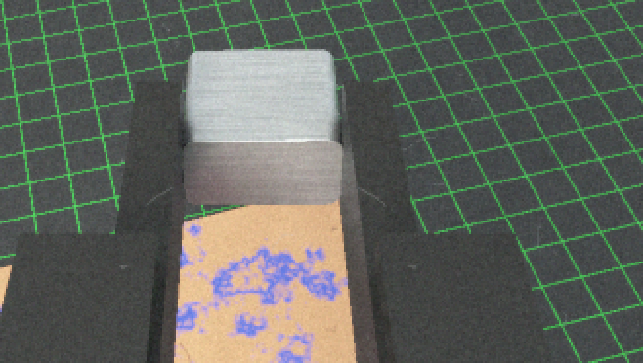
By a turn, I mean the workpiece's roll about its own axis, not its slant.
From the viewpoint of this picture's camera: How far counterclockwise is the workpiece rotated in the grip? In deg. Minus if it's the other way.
1
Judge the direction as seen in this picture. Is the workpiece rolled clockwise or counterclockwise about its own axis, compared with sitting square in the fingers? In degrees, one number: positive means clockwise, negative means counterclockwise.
-1
